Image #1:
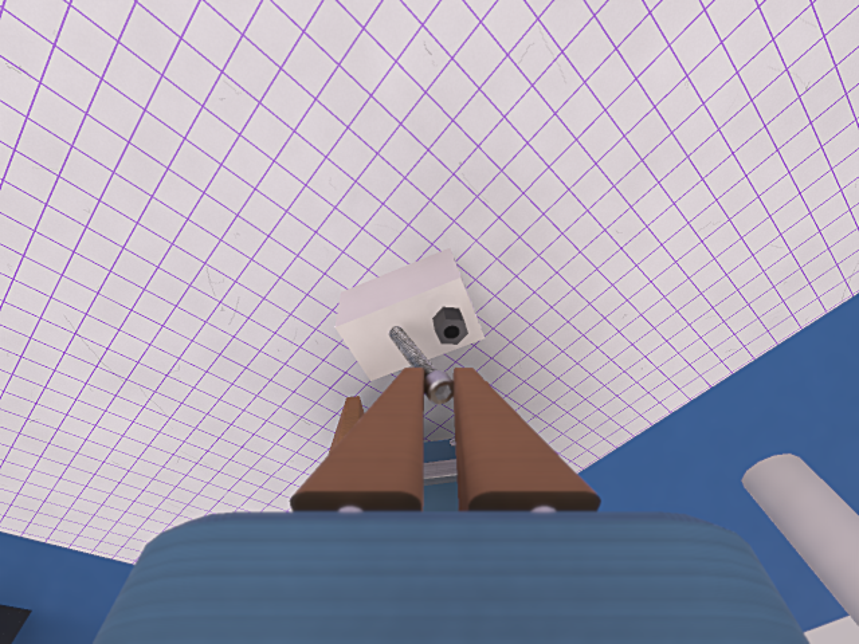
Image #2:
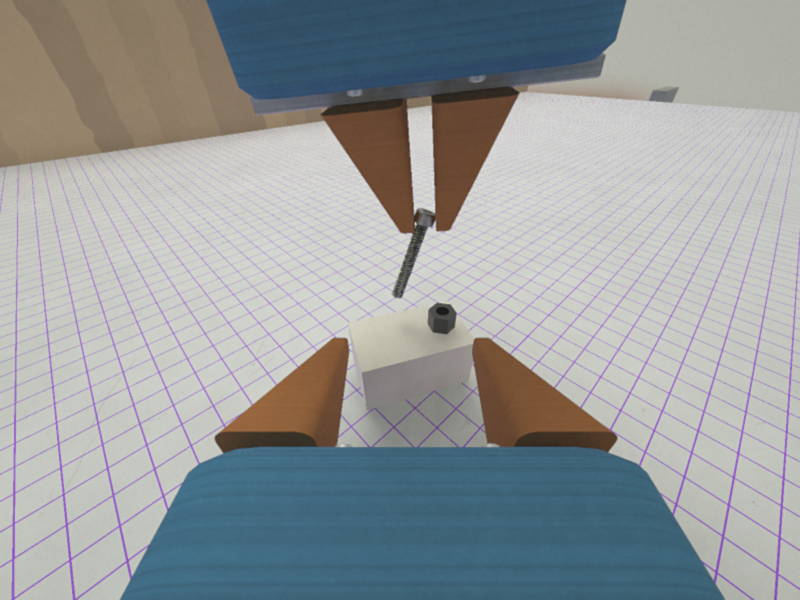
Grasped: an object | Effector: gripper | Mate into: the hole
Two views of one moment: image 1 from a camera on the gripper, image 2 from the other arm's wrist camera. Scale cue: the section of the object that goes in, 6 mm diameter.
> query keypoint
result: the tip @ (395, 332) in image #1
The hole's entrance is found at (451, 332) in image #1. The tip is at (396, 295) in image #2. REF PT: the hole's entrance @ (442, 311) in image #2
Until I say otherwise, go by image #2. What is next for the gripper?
Tilt the object's back end 17° left and 9° to the near side, pivoting on its tip. Shift the object 23 mm right and 5 mm to the near side. Then push it straight in.

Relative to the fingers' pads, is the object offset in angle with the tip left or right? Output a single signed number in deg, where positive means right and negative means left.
-23
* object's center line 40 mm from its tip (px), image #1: (437, 385)
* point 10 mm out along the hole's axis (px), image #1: (455, 347)
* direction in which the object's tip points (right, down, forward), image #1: [-0.39, -0.38, 0.84]
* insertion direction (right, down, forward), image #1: [-0.10, -0.55, 0.83]
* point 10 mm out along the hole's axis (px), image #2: (444, 295)
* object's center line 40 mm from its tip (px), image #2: (423, 220)
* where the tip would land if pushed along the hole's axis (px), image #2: (397, 303)
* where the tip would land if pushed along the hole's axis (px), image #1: (395, 325)
